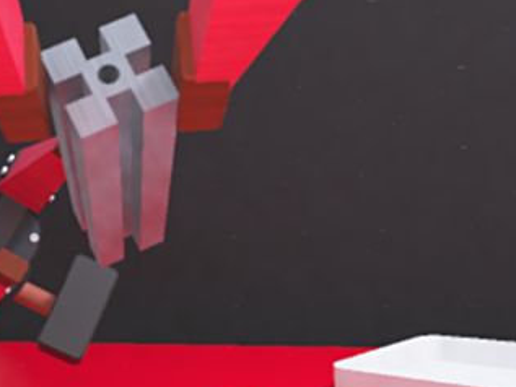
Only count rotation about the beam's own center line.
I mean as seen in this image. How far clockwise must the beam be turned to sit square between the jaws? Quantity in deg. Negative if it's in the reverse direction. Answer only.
21
